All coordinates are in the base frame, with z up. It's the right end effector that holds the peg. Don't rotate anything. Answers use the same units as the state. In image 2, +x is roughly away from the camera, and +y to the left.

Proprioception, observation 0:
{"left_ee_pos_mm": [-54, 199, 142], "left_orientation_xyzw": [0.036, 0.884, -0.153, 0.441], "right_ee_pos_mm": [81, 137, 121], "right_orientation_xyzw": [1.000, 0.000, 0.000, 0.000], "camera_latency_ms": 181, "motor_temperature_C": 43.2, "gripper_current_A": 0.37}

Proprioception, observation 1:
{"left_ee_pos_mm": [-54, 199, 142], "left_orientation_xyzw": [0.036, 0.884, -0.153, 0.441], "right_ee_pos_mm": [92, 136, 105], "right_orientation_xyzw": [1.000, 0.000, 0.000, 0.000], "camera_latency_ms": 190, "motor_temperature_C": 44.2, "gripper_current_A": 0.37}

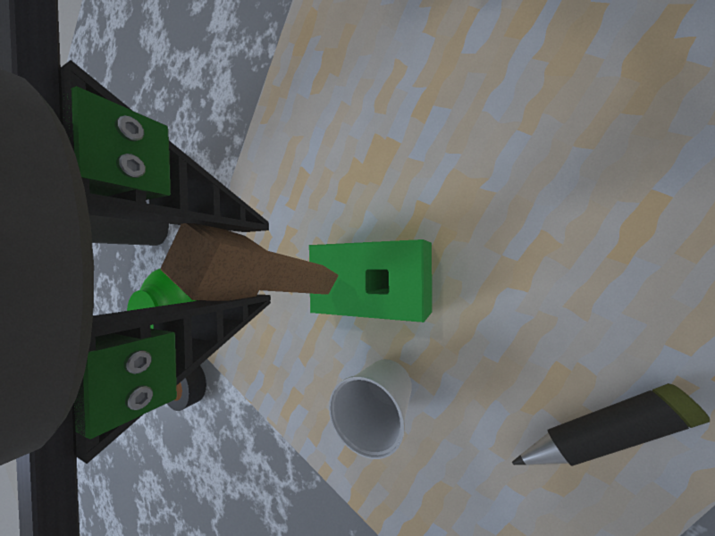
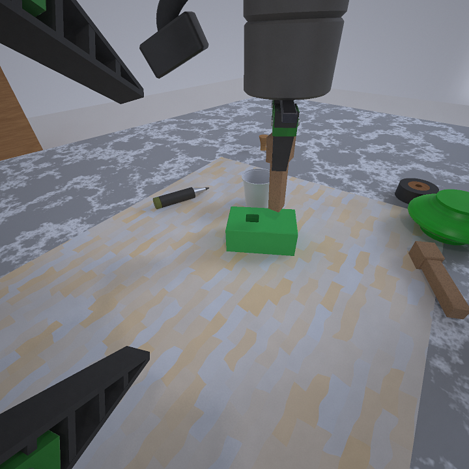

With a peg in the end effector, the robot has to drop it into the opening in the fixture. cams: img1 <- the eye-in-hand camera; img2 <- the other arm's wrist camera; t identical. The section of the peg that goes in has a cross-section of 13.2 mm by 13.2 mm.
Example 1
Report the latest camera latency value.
190 ms

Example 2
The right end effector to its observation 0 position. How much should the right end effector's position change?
[-11, 1, 16]

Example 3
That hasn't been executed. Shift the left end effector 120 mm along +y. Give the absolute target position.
[-54, 319, 142]
